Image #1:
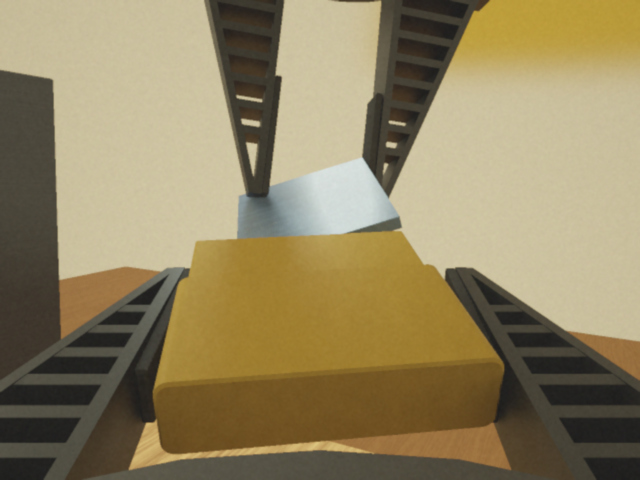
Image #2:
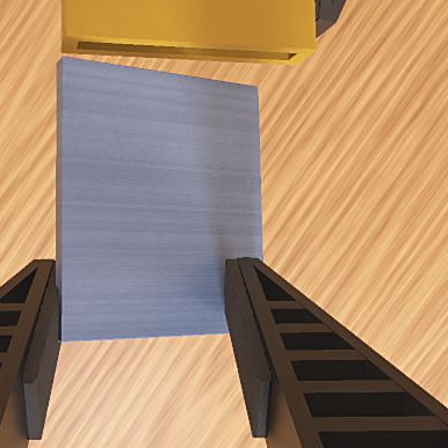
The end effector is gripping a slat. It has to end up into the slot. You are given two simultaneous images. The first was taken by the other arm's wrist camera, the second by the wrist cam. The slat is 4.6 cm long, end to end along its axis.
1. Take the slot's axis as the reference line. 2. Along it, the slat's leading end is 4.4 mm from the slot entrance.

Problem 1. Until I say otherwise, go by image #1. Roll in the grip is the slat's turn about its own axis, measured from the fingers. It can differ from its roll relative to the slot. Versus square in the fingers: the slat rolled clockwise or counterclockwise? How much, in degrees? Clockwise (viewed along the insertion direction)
clockwise, 26°
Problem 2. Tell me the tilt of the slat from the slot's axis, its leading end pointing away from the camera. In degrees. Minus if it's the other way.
+1
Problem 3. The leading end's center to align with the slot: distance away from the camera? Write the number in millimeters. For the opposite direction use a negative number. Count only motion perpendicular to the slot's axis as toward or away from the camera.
-1.3
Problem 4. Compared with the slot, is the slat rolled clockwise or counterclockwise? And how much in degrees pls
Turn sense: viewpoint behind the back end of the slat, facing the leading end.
clockwise, 16°
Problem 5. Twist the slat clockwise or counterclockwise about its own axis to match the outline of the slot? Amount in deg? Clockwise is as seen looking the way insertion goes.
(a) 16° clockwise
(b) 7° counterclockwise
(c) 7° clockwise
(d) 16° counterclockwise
d
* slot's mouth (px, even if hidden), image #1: [301, 255]
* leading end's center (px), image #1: [319, 247]
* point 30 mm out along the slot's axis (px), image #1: [291, 208]
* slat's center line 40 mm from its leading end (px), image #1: [303, 188]
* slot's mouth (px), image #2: [188, 51]
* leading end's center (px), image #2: [163, 74]
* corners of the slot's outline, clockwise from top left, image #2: [78, 41], [297, 53], [288, 60], [76, 49]
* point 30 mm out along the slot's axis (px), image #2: [191, 217]
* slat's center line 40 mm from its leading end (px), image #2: [166, 300]
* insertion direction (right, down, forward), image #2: [-0.01, -1.00, 0.08]
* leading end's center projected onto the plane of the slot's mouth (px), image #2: [163, 50]
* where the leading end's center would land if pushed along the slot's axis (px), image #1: [322, 255]
